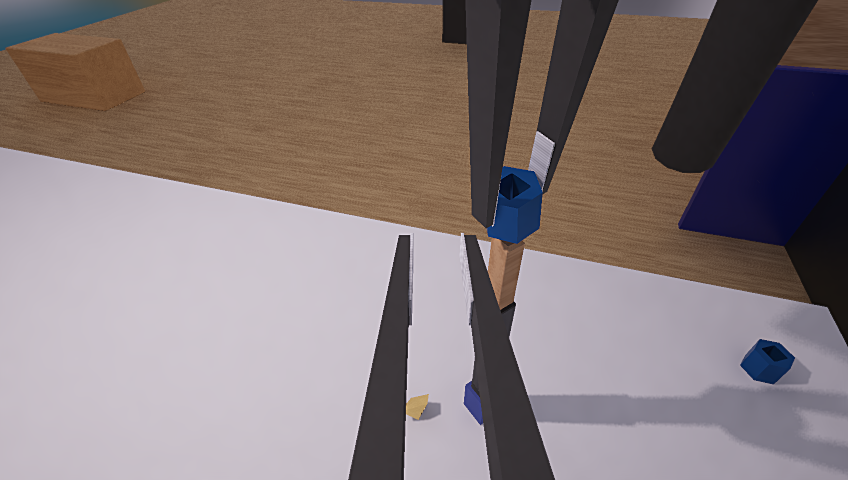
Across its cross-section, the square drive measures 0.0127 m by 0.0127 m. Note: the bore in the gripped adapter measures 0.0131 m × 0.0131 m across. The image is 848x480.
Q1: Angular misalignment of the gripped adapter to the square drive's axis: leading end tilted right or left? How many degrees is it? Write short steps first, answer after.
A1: Leading end at [510, 222]
20 mm back along its center line: [510, 193]
If it were straight, that would be at [515, 189]
The difference has a component of 4.3 px left
At about 2.18 px/mm, that's 4.3 / 2.18 = 2.0 mm
Its tail end leans asin(2.0 / 20) = 6° that way, so its leading end points right
Answer: right, 6°
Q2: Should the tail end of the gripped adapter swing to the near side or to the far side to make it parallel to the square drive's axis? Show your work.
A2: Leading end at [510, 222]
20 mm back along its center line: [510, 193]
If it were straight, that would be at [515, 189]
The difference has a component of 4.1 px to the near side
At about 1.21 px/mm, that's 4.1 / 1.21 = 3.4 mm
Its tail end leans asin(3.4 / 20) = 10° that way, so its leading end points to the far side
Answer: far side
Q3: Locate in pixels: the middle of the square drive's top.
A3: [508, 238]
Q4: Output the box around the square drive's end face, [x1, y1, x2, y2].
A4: [494, 229, 523, 248]
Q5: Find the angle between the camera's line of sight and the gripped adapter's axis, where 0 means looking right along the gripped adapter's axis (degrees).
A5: 42°
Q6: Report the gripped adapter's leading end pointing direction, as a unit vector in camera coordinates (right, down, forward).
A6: [0.16, 0.64, 0.75]
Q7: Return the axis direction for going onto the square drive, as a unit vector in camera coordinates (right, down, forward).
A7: [0.02, 0.75, 0.66]
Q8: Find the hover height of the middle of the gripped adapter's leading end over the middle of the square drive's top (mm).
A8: 9.4 mm
